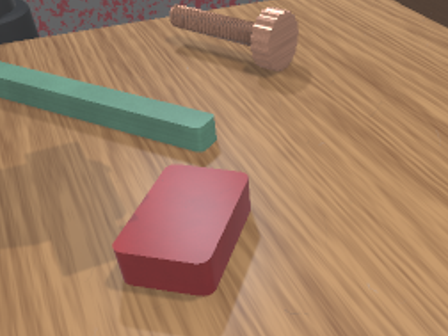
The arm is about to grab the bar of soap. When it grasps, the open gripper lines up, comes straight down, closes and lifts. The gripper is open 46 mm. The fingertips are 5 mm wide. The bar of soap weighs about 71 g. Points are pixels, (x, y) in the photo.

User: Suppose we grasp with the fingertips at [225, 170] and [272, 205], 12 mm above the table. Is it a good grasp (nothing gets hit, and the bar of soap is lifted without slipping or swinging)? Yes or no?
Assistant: No
